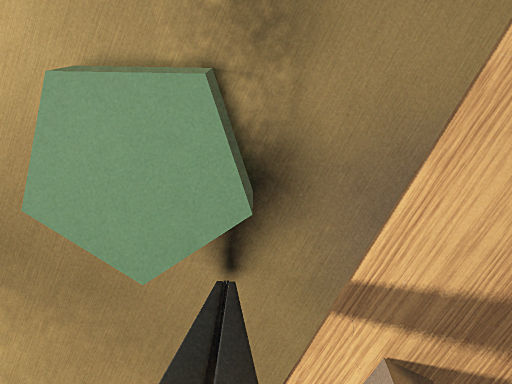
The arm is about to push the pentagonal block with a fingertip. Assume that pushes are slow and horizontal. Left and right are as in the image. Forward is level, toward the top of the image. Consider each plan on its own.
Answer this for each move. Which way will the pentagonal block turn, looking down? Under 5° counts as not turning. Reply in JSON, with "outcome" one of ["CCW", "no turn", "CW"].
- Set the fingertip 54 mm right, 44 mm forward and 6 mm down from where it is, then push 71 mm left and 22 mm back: {"outcome": "CW"}
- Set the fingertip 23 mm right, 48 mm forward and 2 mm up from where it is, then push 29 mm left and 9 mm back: {"outcome": "CW"}
